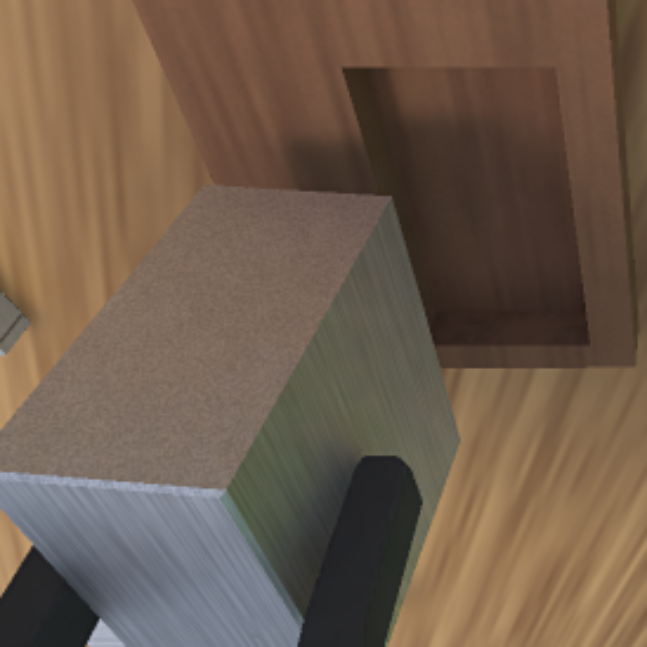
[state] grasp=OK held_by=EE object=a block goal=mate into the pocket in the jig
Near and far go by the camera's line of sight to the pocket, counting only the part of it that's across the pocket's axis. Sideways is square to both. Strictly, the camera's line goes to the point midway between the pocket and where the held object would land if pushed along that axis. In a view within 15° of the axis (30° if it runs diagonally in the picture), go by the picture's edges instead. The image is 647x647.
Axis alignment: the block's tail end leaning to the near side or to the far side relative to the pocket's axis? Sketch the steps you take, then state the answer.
If it were straight, the block would be seen about 51° from end-on
It's seen about 54° from end-on
Its tail end leans 54 - 51 = 3° to the far side, so its leading end points to the near side
So: Far side
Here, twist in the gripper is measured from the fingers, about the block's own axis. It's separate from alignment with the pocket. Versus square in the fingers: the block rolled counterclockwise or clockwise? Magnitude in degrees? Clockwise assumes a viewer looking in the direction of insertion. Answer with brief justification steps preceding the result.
Across its leading end, its midline runs from (271, 319) to (428, 330)
Square in the fingers, that would run from (271, 320) to (428, 330)
So it's rolled about 0°
So: 0°
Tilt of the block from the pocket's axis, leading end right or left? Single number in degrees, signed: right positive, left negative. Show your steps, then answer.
Leading end at (349, 325)
30 mm back along its center line: (241, 530)
If it were straight, that would be at (266, 530)
The difference has a component of 24.7 px left
At about 9.77 px/mm, that's 24.7 / 9.77 = 2.5 mm
Its tail end leans asin(2.5 / 30) = 5° that way, so its leading end points right
So: 5
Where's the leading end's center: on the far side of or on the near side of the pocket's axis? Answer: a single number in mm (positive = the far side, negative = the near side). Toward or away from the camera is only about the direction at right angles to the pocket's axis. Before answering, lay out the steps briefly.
Leading end at (349, 325), pocket at (482, 224)
Gap along the axis ≈ 12.3 mm
Pushed straight in, it lands at (375, 262)
Its miss has a component of 66.7 px to the far side
Scale that way ≈ 4.96 px/mm
Offset = 66.7 / 4.96 = 13.4 mm
So: 13.4
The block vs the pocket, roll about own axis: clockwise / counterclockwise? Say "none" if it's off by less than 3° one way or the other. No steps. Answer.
none
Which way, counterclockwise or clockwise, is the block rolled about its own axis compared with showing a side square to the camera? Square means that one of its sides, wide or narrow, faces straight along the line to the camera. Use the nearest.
Counterclockwise
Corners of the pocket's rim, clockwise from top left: (341, 67), (555, 67), (590, 345), (425, 346)
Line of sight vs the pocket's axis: 43°
